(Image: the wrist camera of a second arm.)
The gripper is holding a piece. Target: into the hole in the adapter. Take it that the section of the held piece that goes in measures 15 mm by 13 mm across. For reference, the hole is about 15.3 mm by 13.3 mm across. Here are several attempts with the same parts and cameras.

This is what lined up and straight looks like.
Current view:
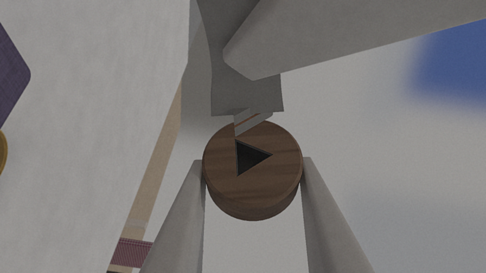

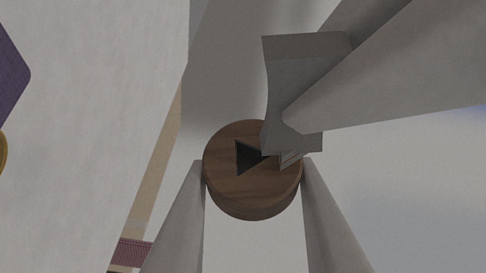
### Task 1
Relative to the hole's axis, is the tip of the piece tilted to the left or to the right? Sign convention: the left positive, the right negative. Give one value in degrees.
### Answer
0
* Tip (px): [288, 154]
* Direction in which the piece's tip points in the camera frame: [0.02, 0.55, 0.83]

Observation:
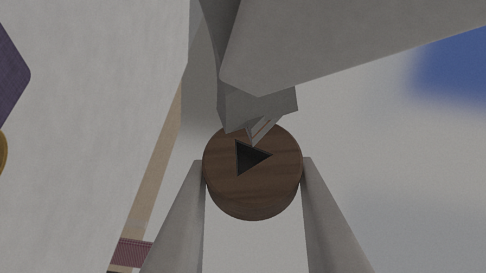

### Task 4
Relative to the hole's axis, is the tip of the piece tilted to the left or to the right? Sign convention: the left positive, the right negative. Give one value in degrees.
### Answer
-2
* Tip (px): [257, 124]
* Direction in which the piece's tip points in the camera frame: [0.06, 0.52, 0.85]

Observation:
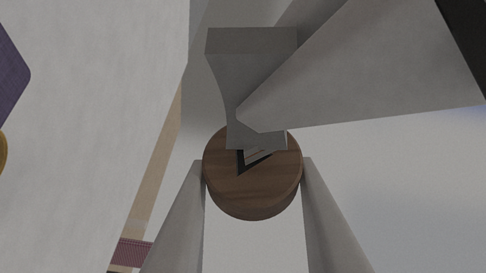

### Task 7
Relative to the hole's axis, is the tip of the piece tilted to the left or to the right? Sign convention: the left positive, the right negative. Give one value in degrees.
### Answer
-2
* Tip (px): [257, 149]
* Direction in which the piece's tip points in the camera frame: [0.05, 0.52, 0.85]

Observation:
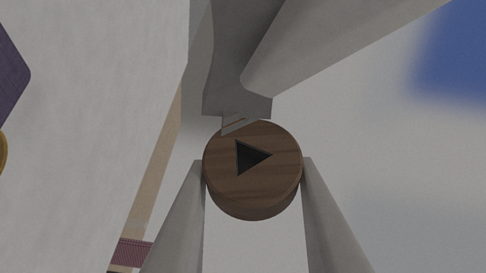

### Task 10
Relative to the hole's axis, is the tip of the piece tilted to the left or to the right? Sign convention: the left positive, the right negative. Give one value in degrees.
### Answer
+9
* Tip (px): [233, 119]
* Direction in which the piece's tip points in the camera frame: [-0.14, 0.51, 0.85]

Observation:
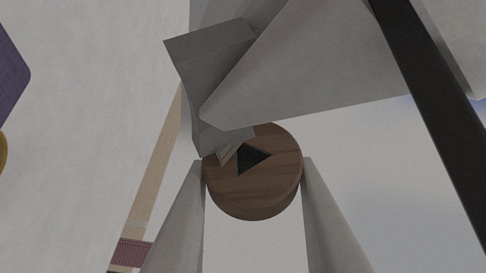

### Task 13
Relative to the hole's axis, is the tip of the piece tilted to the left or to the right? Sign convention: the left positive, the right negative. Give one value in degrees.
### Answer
0
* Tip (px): [225, 148]
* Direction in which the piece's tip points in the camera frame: [0.02, 0.55, 0.84]

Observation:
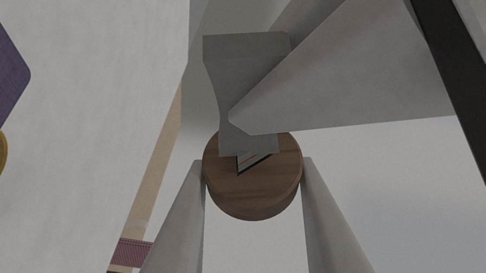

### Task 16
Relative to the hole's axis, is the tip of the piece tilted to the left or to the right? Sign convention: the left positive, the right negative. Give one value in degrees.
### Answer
0
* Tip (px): [248, 155]
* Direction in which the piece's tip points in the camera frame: [0.01, 0.56, 0.83]

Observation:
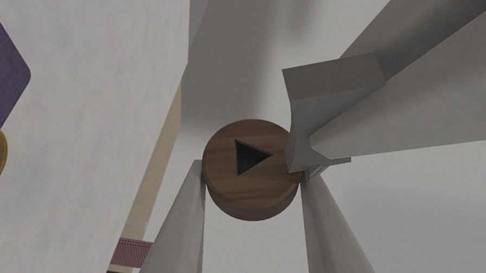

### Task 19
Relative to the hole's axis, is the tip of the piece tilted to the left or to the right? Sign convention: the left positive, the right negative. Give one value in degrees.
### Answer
-4
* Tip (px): [315, 164]
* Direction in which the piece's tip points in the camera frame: [0.11, 0.45, 0.88]
